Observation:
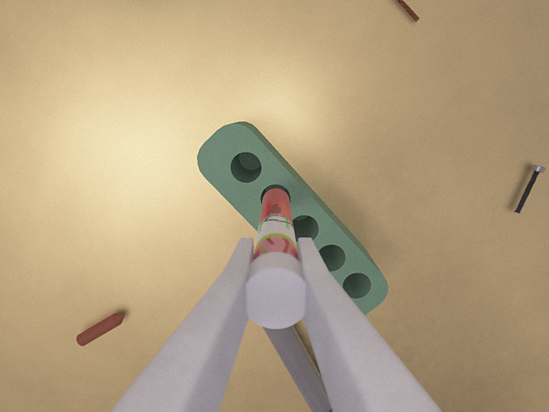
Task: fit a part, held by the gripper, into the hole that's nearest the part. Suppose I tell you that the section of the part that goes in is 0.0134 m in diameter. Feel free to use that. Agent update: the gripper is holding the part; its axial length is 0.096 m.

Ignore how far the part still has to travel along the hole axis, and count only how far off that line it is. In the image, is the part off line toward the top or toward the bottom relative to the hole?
Toward the top
